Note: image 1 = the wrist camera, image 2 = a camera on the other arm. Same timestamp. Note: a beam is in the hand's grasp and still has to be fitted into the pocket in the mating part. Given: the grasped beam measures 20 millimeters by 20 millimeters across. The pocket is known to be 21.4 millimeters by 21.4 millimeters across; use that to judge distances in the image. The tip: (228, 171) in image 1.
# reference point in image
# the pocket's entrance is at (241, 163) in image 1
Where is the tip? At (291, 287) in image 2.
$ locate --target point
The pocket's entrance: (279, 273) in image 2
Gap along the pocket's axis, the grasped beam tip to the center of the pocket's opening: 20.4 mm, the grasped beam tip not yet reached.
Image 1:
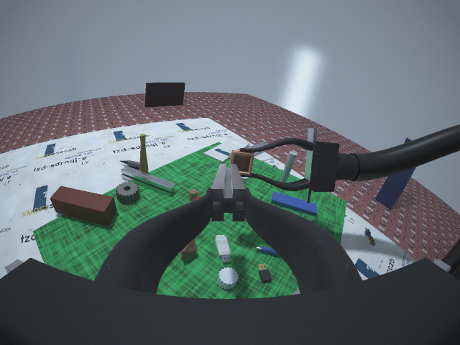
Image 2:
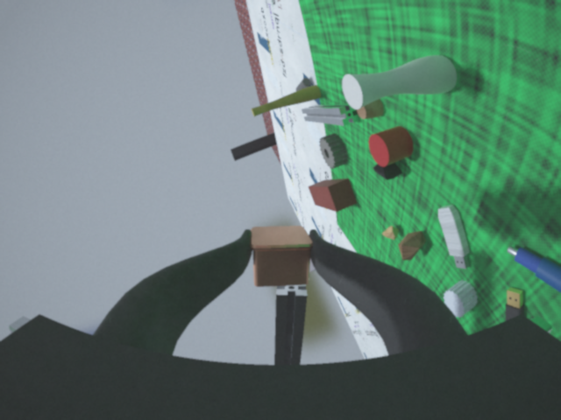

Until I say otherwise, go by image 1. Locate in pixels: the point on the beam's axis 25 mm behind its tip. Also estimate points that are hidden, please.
(228, 175)
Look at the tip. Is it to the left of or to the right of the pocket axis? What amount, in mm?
17.3 mm left
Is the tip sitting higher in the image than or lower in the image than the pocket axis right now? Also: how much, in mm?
7.5 mm lower
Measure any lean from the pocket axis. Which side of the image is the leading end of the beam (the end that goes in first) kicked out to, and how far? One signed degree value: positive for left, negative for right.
2°
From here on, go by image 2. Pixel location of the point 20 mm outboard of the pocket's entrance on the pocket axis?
(279, 301)
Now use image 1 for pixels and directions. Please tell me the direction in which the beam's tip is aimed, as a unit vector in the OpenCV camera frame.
[-0.01, -0.15, 0.99]
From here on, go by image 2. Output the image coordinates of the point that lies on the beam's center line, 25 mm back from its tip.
(289, 316)
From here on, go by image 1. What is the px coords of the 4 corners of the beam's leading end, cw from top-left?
(220, 163), (236, 163), (236, 179), (220, 179)
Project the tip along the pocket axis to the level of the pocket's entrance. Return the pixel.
(228, 169)
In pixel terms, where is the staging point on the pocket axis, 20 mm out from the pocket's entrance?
(242, 165)
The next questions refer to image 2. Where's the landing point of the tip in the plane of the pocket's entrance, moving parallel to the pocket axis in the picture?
(292, 260)
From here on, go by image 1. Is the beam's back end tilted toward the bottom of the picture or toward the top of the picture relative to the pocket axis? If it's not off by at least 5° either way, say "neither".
neither
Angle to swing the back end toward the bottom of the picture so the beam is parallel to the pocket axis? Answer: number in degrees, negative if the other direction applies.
+1
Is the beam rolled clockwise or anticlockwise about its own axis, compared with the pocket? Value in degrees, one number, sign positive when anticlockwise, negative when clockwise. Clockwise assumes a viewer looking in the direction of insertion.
+8
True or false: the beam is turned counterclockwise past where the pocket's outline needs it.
True
